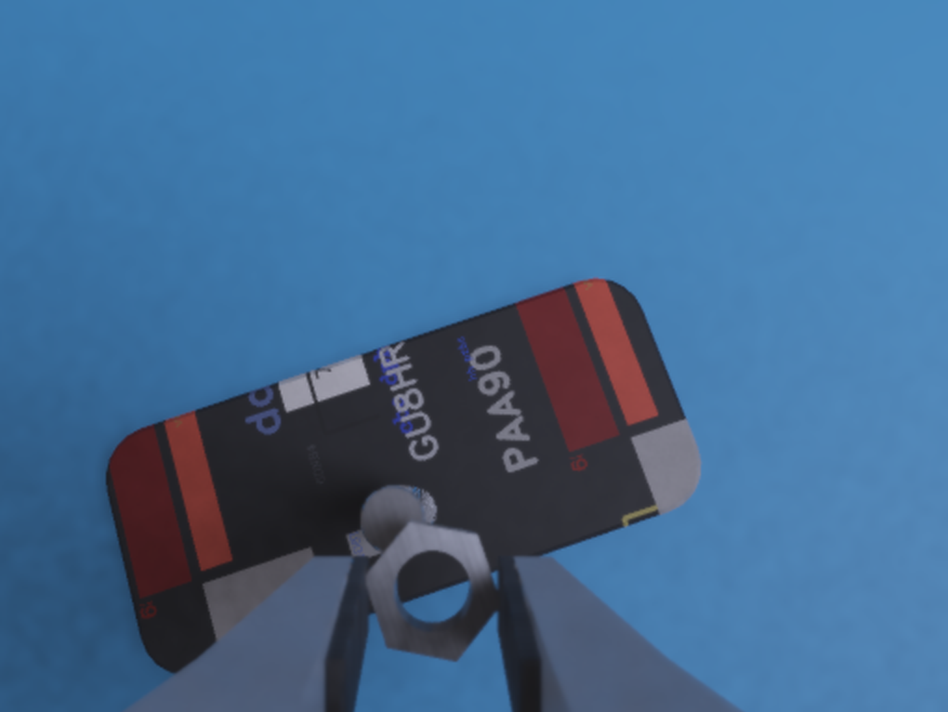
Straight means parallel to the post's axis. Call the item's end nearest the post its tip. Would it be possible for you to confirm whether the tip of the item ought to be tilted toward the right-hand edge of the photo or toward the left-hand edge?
It ought to be tilted toward the right-hand edge.
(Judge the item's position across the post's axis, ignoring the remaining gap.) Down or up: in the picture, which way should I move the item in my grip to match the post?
up
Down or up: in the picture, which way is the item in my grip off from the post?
down
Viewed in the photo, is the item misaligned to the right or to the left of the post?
Right
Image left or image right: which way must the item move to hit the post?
Image left
